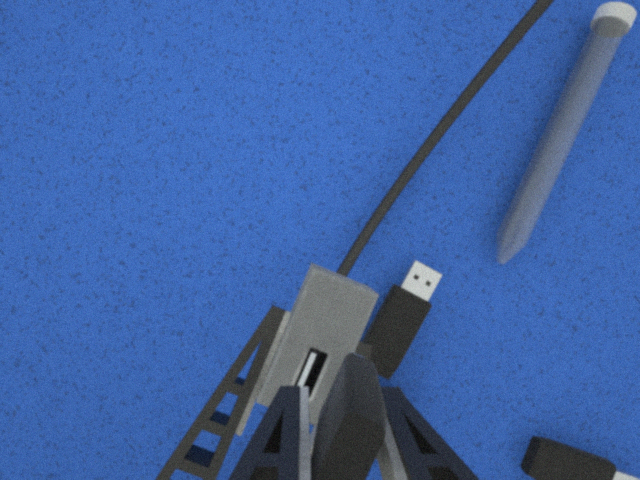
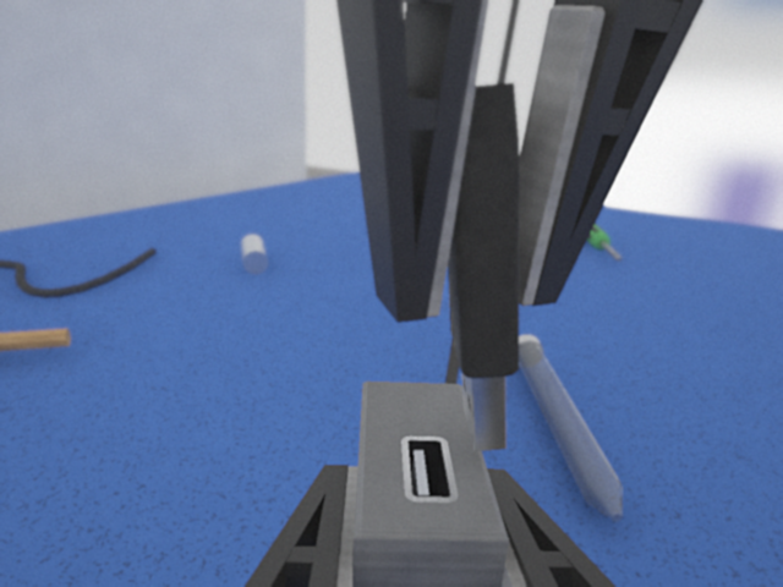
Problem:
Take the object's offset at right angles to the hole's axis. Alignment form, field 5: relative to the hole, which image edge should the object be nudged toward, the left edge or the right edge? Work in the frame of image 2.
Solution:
Left edge
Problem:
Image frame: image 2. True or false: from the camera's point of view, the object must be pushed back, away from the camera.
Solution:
False
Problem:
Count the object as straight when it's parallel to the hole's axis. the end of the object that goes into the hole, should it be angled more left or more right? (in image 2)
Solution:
left
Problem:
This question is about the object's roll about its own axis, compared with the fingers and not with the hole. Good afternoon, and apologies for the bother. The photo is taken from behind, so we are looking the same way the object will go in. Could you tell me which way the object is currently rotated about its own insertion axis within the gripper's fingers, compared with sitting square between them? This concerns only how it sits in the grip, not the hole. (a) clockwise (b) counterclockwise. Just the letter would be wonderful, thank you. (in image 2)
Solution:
a
